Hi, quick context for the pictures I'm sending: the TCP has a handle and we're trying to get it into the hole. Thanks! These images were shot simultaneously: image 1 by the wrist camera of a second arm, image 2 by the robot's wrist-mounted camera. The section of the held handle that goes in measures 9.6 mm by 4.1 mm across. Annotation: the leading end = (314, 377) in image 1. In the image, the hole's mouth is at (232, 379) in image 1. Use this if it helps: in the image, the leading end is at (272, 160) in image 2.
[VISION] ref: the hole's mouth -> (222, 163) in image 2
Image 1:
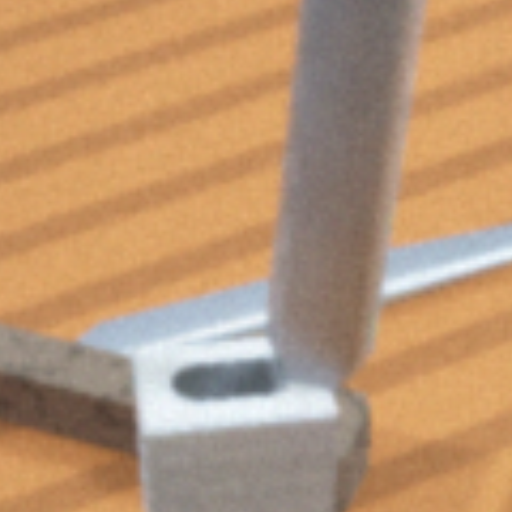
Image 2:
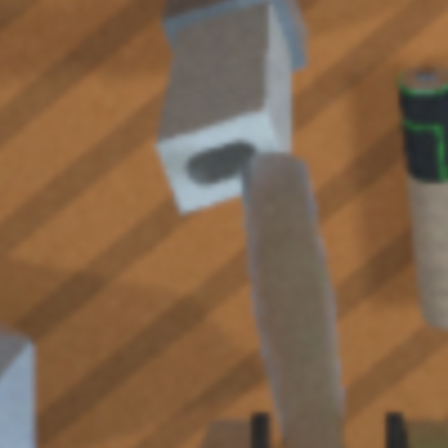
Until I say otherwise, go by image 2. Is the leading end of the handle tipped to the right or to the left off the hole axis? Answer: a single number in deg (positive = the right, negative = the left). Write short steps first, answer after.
Leading end at (272, 160)
50 mm back along its center line: (302, 361)
If it were straight, that would be at (263, 408)
The difference has a component of 35.9 px to the right
At about 9.23 px/mm, that's 35.9 / 9.23 = 3.9 mm
Its tail end leans asin(3.9 / 50) = 4° that way, so its leading end points to the left
Answer: -4

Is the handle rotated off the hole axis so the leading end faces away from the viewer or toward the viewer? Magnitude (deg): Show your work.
If it were straight, the handle would be seen about 29° from end-on
It's seen about 24° from end-on
Its tail end leans 29 - 24 = 5° toward the viewer, so its leading end points away from the viewer
Answer: away, 5°

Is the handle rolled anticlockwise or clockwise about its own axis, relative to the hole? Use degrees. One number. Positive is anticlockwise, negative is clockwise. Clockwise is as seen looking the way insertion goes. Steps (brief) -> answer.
Across its leading end, its midline runs from (252, 161) to (291, 159)
Matched to the hole, that would run from (253, 167) to (290, 153)
So it's rolled about 19° clockwise
Answer: -19

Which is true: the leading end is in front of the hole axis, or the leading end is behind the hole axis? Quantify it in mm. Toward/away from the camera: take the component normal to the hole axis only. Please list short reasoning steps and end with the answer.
Image 2: leading end at (272, 160), hole at (222, 163)
Image 1: leading end at (314, 377), hole at (232, 379)
Let g be the gap along the axis, d the offset away from image 2's camera, and s the offset to the right in image 2
s ≈ 7.0 mm
In image 2 it looks -1.0 mm out along the axis: 0.5 g + 0.87 d - 0.03 s = -1.0
In image 1 it looks -0.1 mm out along the axis: 0.76 g - 0.62 d - 0.19 s = -0.1
Solving: g = 0.6 mm, d = -1.3 mm
Answer: in front, 1.3 mm

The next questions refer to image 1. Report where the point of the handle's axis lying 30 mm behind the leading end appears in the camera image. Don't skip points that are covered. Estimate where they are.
(354, 67)

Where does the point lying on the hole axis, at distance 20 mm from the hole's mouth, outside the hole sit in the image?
(226, 192)

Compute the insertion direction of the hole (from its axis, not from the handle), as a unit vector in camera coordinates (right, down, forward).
[0.06, 0.75, 0.66]

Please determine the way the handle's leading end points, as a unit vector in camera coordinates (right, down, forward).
[-0.05, 0.80, 0.60]

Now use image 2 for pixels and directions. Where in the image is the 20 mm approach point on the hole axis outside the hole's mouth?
(214, 246)

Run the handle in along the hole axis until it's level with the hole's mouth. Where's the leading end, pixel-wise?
(272, 158)

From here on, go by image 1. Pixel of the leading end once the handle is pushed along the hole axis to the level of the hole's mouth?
(314, 382)
